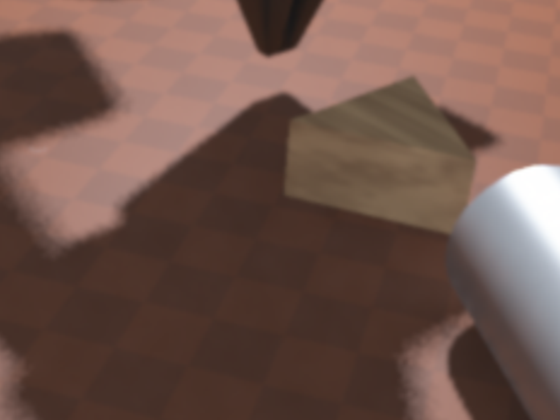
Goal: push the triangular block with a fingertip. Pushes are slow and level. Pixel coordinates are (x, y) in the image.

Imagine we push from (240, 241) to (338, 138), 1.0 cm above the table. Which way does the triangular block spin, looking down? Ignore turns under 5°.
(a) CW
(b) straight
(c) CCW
a
